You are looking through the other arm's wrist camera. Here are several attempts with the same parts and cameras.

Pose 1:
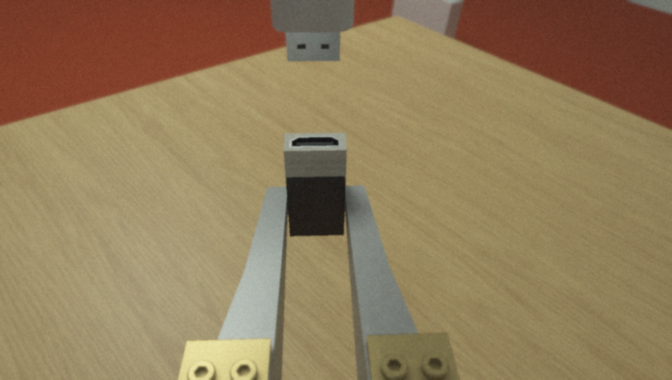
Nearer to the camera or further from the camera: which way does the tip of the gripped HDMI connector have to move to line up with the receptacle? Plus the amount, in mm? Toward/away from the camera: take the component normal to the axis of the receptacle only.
0 mm

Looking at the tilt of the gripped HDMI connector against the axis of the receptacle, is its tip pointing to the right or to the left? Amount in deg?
0 deg

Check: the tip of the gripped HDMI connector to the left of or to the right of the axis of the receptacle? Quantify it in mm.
0 mm

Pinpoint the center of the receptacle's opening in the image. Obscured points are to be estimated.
(315, 141)

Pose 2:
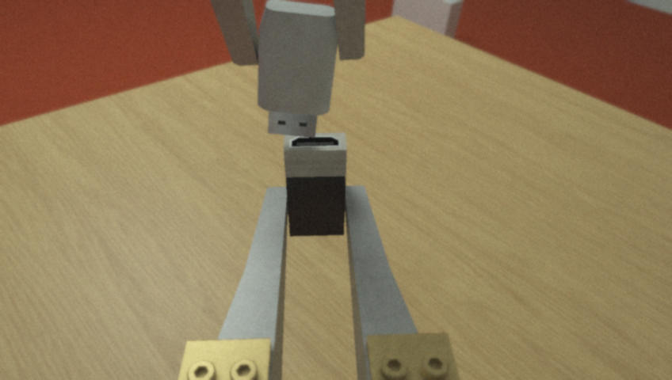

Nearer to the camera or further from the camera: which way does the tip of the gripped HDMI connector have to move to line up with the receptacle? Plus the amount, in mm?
0 mm

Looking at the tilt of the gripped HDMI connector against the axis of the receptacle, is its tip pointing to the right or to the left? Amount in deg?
6 deg left

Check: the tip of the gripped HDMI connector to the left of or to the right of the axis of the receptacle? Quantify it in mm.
7 mm left

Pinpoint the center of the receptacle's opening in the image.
(315, 141)

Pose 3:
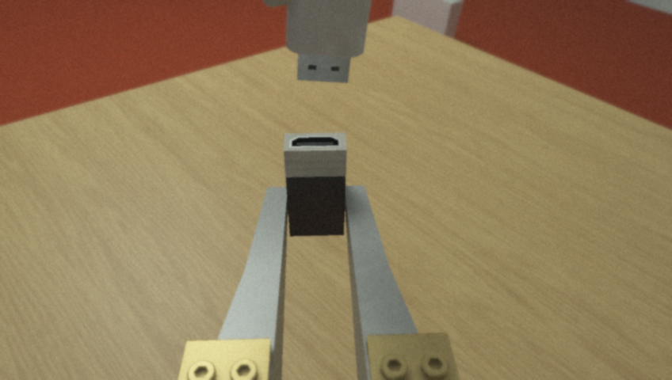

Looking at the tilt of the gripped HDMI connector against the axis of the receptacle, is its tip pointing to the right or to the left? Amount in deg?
5 deg left

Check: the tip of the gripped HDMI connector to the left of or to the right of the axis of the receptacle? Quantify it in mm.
2 mm right

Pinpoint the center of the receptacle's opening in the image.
(315, 141)
